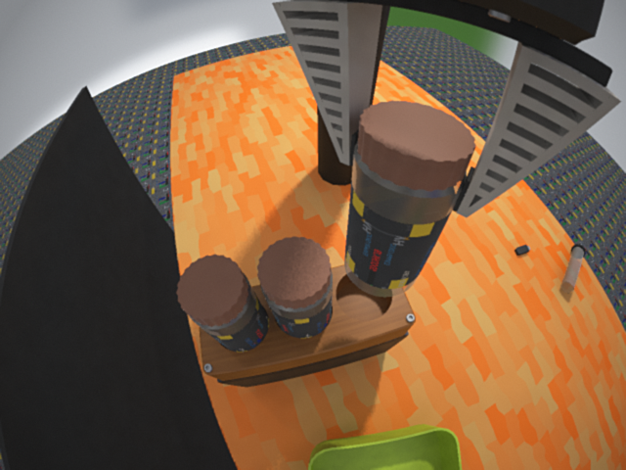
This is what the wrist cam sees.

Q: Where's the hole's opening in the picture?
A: [364, 293]
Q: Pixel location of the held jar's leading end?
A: [381, 263]
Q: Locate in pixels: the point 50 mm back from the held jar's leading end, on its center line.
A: [399, 202]
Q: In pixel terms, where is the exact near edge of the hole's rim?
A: [356, 319]
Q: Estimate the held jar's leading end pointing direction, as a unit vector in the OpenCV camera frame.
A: [0.00, 0.62, 0.78]
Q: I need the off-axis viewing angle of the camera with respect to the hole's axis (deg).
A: 26 degrees
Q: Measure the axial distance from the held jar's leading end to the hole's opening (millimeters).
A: 64.4 mm
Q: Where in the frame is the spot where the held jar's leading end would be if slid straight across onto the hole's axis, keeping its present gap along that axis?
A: [376, 248]
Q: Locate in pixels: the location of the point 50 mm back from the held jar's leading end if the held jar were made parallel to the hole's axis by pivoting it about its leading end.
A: [399, 204]
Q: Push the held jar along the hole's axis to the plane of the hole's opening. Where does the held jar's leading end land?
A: [367, 306]
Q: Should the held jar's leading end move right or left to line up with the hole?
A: Left
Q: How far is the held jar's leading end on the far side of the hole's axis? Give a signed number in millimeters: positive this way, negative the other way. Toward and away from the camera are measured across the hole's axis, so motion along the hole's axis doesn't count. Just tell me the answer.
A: -9.3
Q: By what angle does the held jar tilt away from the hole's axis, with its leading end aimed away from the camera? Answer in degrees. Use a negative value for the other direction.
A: -1
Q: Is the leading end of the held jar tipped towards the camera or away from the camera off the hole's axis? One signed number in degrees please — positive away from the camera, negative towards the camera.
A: -1
